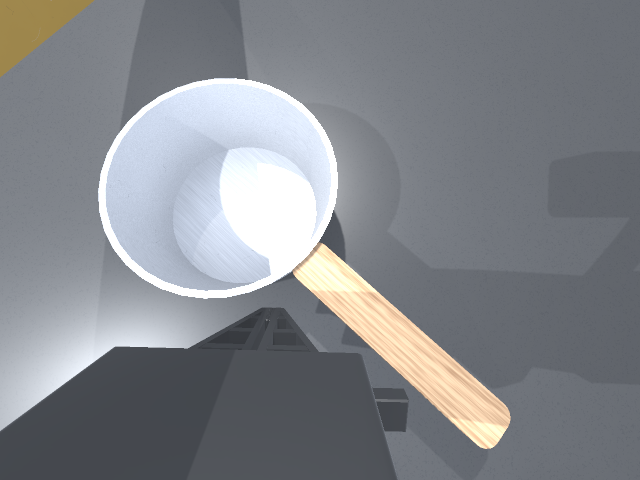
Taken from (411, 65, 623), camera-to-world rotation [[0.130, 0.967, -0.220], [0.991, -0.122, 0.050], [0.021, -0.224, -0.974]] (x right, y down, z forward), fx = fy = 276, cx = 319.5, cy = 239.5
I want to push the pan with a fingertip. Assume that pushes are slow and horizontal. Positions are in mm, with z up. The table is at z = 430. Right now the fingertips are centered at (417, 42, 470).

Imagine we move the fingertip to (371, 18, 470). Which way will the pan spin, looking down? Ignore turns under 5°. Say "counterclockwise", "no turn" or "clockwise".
clockwise

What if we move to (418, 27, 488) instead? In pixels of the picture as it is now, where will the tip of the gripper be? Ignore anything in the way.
(233, 329)

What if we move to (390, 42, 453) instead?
(272, 273)

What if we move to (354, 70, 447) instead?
(310, 216)
